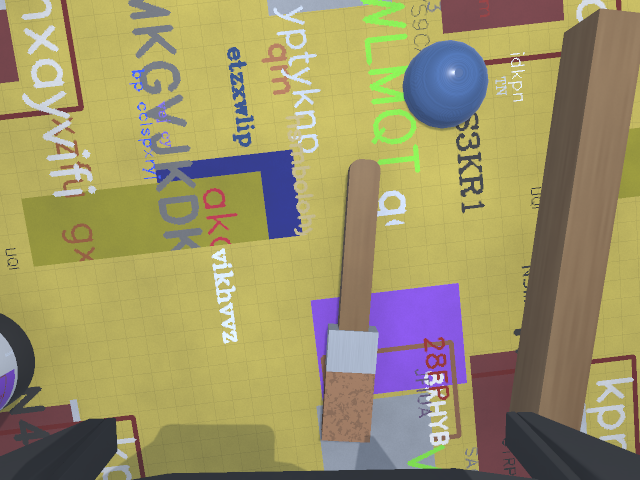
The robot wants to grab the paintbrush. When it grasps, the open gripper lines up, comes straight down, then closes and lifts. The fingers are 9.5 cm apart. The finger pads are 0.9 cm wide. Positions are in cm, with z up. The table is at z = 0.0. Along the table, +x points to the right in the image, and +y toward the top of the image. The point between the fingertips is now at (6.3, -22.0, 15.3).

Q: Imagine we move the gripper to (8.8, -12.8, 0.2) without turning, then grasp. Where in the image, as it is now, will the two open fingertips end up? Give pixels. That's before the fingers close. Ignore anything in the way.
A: (274, 144) and (431, 144)

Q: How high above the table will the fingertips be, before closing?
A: 0.2 cm

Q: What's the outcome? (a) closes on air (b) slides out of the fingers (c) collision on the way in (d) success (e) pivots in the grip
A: a
